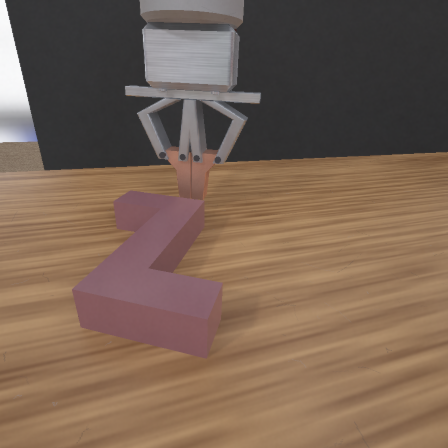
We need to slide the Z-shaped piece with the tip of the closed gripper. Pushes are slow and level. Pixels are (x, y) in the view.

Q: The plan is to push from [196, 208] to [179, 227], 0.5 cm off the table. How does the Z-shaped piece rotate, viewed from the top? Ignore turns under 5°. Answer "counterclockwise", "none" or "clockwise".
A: none
